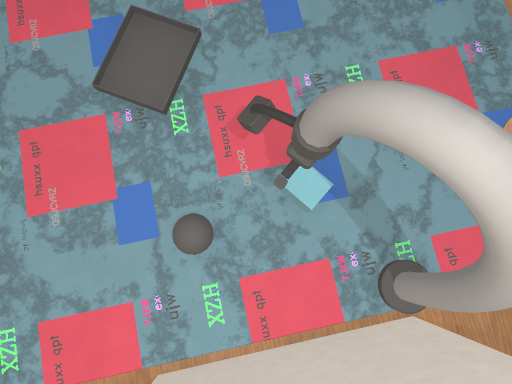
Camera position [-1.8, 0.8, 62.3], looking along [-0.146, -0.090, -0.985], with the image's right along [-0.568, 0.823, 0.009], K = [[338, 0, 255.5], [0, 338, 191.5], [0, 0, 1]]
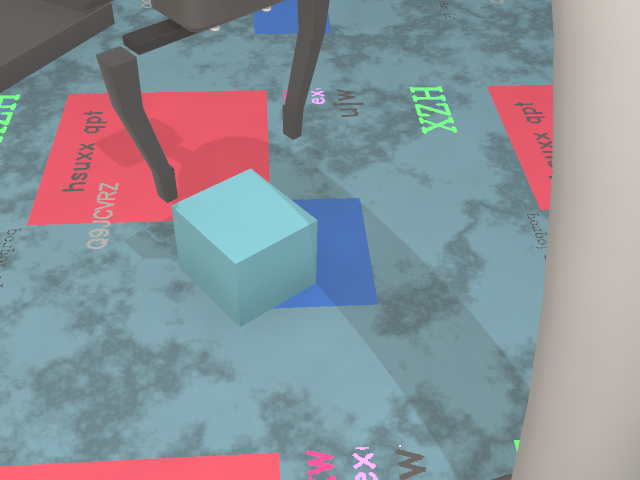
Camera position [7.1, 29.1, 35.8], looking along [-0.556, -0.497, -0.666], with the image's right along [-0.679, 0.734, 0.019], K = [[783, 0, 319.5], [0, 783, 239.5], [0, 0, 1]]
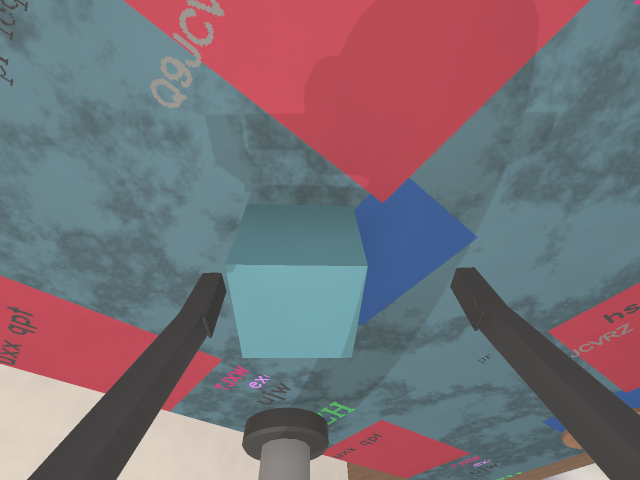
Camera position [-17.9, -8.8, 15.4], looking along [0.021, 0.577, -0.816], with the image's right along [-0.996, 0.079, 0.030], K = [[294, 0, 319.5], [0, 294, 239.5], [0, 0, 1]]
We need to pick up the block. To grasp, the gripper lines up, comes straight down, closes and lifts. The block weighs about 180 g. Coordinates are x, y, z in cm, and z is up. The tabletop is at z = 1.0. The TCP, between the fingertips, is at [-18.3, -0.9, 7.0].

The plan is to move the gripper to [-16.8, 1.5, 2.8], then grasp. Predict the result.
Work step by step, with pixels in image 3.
Open fingertips: [227, 261] and [387, 258]
Their height above the table: 1.8 cm
Way in: clear.
The fingers overlap it by 3.4 cm from their tips.
Width at the pads: 5.9 cm
Once gripped, the pads press on it head-on.
Weight: about 180 g
Center of mass: [299, 280], 0.8 cm horizontally from the middle of where it's gripped
The pads can hold that.
Answer: It's held firmly, and lifts cleanly.
